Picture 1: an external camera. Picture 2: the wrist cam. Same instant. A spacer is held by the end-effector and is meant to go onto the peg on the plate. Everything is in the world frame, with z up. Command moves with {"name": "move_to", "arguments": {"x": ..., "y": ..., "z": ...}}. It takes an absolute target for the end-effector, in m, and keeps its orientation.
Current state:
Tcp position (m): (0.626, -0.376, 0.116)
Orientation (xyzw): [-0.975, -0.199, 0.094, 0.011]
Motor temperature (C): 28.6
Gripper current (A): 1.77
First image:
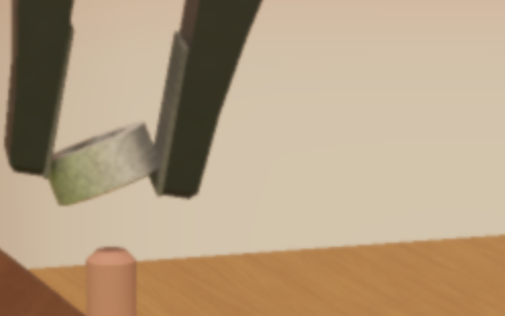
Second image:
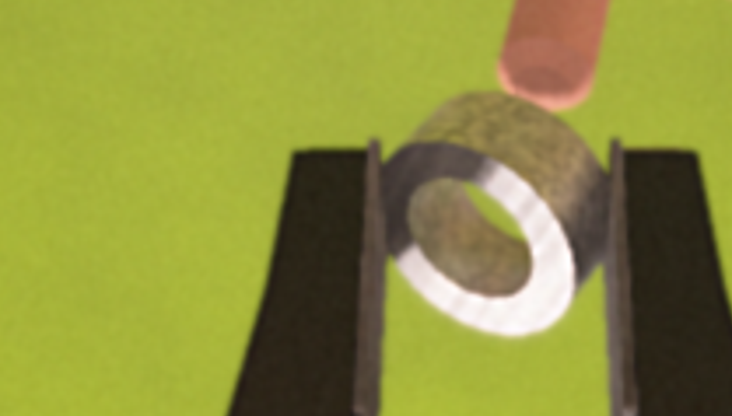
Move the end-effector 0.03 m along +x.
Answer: {"name": "move_to", "arguments": {"x": 0.656, "y": -0.376, "z": 0.116}}
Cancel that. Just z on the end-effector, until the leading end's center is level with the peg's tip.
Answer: {"name": "move_to", "arguments": {"x": 0.626, "y": -0.376, "z": 0.106}}
